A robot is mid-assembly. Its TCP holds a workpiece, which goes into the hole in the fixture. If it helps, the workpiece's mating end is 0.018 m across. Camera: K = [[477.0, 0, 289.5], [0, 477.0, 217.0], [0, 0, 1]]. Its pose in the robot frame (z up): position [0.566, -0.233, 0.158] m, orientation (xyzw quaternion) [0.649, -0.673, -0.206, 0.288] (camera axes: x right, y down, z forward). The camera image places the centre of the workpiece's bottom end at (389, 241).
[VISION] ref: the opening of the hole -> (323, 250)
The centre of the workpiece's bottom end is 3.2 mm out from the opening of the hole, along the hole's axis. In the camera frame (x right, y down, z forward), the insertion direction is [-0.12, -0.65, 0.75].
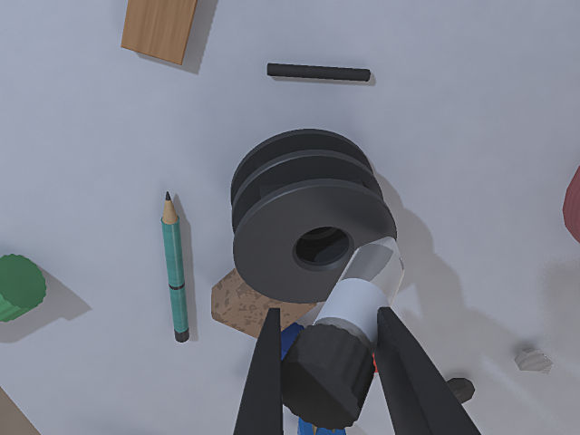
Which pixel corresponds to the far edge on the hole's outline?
(330, 267)

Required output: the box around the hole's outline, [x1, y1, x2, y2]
[296, 229, 350, 268]

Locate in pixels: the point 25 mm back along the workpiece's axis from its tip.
(370, 282)

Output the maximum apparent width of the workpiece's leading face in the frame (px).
13

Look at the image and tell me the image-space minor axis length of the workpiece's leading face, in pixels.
10

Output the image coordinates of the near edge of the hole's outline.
(316, 231)

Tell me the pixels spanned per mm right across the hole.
2.7

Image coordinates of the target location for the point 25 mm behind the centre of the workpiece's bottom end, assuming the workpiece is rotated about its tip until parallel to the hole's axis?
(410, 295)

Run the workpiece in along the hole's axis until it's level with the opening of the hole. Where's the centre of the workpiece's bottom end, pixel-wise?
(387, 235)

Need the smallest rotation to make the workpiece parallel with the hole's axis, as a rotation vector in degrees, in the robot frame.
[31, -9, 0]

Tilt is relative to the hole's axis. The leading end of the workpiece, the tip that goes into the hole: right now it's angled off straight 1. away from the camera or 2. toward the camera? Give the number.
1

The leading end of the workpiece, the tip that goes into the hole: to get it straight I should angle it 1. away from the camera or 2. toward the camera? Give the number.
2

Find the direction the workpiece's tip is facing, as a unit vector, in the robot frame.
[-0.15, -0.52, -0.84]

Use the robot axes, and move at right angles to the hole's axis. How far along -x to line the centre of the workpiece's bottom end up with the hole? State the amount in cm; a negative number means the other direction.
0.47

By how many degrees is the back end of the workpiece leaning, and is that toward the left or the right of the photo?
26°, toward the left.

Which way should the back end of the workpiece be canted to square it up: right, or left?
It should be canted right.
